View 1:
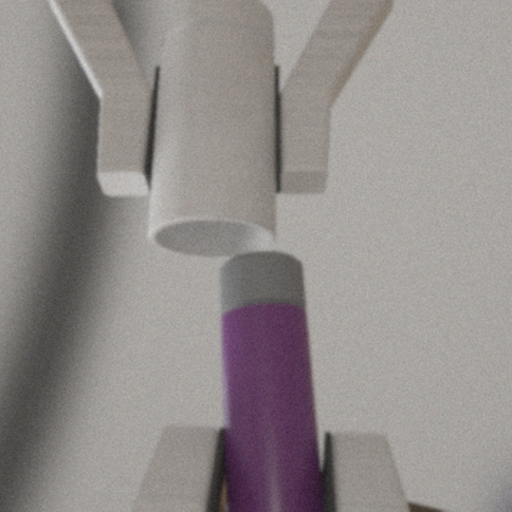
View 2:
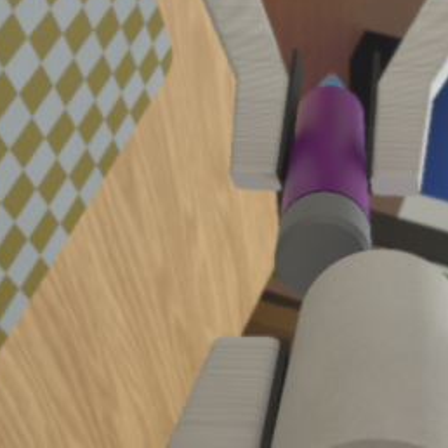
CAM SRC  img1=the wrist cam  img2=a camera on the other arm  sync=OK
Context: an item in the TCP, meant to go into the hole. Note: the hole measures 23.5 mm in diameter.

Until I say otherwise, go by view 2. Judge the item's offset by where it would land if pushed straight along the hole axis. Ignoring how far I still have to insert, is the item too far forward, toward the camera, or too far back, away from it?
It's too far forward.
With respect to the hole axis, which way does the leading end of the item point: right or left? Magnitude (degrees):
Right, 4°
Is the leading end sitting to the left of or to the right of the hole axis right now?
Left
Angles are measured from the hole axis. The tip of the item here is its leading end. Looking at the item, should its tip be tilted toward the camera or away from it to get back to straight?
toward
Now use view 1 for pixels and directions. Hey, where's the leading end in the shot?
(260, 264)
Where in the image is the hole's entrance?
(212, 239)
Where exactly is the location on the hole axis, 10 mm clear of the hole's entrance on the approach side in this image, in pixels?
(211, 287)
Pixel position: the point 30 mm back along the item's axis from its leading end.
(270, 428)
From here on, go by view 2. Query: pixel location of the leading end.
(322, 261)
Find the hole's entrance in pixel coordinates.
(382, 326)
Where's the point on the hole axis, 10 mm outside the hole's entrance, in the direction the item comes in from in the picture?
(383, 295)
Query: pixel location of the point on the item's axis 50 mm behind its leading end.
(328, 145)
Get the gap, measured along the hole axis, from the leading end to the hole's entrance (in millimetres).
7.5 mm
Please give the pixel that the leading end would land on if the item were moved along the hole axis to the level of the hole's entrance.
(318, 283)
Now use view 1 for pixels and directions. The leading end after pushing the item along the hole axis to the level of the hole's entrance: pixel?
(260, 227)
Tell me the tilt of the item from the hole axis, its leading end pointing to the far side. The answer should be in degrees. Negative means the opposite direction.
+4
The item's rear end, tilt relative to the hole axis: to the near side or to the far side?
Near side
